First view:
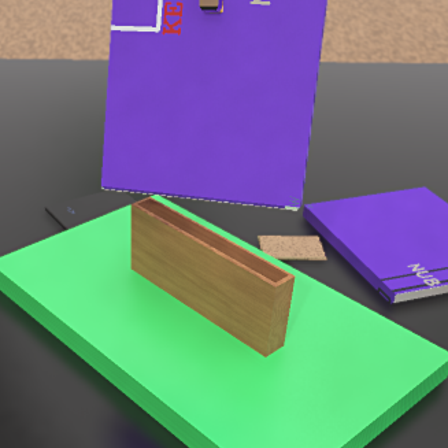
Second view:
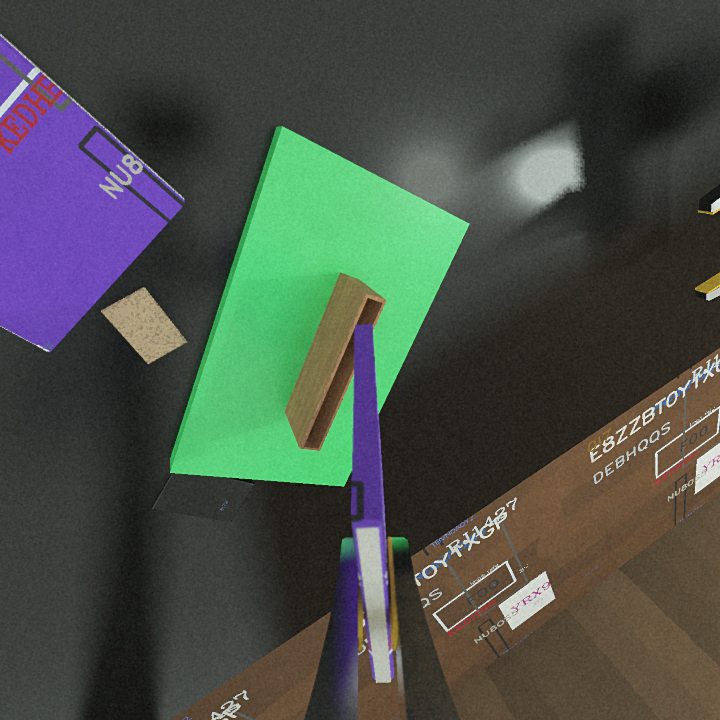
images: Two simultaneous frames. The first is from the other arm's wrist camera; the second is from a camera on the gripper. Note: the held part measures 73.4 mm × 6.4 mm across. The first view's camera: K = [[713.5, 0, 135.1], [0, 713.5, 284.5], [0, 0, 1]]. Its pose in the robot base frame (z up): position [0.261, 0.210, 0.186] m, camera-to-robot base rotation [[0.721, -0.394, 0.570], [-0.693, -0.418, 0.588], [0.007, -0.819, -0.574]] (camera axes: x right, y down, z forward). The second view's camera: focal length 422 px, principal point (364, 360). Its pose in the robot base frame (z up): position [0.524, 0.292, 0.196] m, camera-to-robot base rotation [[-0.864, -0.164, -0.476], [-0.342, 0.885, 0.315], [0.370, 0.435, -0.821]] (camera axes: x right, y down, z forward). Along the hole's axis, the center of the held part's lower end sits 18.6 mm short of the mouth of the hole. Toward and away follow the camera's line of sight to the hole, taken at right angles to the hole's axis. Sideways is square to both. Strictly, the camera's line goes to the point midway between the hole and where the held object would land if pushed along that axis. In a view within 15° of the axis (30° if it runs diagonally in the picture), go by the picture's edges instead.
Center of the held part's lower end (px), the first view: (198, 198)
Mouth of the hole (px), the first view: (206, 236)
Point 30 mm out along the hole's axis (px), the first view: (212, 165)
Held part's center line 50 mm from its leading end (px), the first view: (211, 55)
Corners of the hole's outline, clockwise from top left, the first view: (136, 203), (149, 198), (289, 275), (275, 282)
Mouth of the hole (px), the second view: (341, 378)
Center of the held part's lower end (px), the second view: (369, 402)
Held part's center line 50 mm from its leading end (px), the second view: (373, 504)
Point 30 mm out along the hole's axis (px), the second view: (367, 415)
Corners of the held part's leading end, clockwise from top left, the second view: (357, 324), (369, 323), (379, 464), (370, 464)
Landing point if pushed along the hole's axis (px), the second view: (354, 380)
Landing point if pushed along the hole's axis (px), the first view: (195, 242)

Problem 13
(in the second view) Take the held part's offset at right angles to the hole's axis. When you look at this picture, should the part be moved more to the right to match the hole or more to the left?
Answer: left

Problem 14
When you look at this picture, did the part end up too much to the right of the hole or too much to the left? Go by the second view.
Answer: right

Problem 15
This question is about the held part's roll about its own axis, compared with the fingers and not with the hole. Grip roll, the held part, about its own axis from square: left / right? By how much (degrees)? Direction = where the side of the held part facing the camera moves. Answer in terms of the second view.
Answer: Left, 5°

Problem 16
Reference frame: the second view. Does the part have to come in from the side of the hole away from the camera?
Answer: Yes

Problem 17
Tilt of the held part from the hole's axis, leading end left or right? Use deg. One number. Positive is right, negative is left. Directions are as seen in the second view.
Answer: +21

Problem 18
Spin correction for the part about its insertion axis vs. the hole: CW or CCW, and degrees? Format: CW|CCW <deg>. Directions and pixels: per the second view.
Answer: CW 30

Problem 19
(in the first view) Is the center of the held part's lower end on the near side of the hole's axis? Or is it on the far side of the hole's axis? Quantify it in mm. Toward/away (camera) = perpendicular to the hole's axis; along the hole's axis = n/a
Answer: Near side, 4.8 mm

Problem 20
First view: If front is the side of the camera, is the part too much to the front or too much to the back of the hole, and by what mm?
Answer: Too much to the front, 4.8 mm.
